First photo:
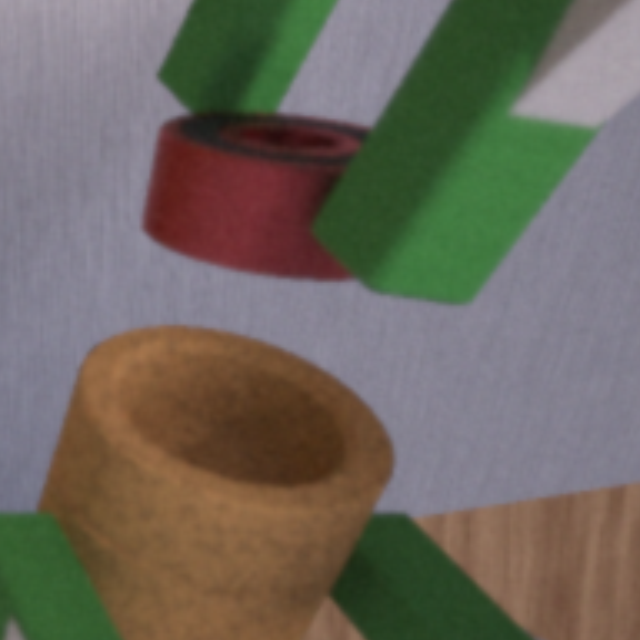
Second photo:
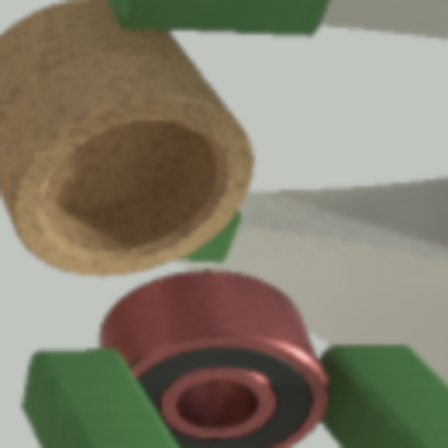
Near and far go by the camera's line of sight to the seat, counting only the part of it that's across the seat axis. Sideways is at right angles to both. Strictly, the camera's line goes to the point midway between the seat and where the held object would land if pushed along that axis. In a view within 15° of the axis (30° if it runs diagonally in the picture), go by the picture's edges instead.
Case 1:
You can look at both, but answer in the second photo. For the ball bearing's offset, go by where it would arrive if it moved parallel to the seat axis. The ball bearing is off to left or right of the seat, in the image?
Left

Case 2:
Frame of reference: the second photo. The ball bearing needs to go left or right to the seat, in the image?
Right

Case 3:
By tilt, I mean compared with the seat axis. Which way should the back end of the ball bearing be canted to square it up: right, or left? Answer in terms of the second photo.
It should be canted right.

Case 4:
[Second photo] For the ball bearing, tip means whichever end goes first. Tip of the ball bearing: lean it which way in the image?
Left

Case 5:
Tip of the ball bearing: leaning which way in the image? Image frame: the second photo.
Right

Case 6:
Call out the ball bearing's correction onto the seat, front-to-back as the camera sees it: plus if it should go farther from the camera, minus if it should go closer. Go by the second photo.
-3.1 mm

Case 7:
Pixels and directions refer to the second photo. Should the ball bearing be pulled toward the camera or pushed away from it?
pulled
